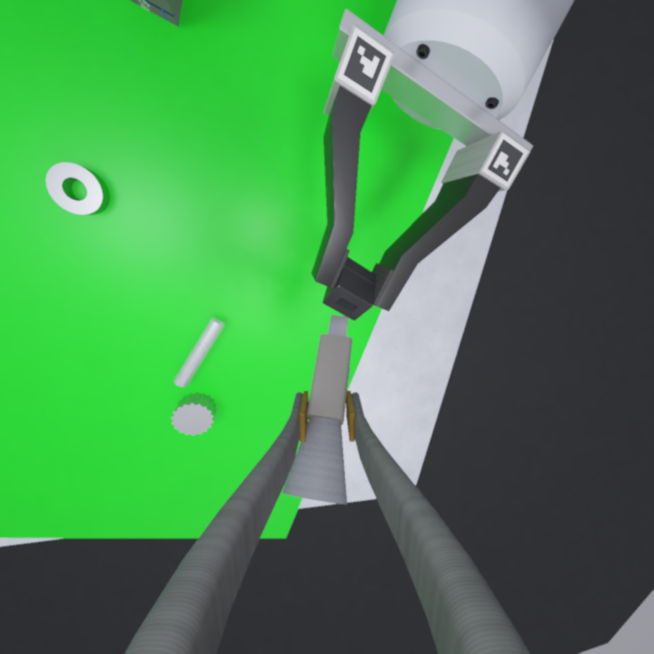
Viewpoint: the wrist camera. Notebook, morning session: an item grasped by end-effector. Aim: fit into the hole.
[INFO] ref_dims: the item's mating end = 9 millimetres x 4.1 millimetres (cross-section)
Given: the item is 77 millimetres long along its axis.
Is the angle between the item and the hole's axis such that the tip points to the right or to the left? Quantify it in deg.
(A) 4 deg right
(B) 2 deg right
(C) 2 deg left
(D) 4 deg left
D
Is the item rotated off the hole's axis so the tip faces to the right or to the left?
left
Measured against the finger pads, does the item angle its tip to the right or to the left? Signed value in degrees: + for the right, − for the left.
8
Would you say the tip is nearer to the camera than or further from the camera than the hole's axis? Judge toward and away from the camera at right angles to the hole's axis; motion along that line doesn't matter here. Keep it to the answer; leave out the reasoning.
further
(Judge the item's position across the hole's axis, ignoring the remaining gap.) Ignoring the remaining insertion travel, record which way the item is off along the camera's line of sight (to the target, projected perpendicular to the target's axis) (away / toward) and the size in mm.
Away, 4.6 mm
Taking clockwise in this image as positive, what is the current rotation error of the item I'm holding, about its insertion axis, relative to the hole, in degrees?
-30°
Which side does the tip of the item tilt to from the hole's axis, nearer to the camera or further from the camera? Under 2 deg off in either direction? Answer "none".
nearer
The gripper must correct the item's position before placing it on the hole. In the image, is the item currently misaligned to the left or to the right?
To the left
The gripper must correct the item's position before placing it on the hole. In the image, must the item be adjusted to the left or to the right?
To the right
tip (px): x=339, y=317
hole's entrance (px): x=346, y=305
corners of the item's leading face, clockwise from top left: x=332, y=314, x=347, y=316, x=347, y=320, x=332, y=318
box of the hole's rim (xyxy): [335, 297, 358, 312]
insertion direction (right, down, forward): [0.19, -0.77, 0.60]
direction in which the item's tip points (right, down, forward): [0.14, -0.86, 0.50]
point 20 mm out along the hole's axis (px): x=340, y=336
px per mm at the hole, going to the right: 2.0
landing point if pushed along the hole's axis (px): x=341, y=310
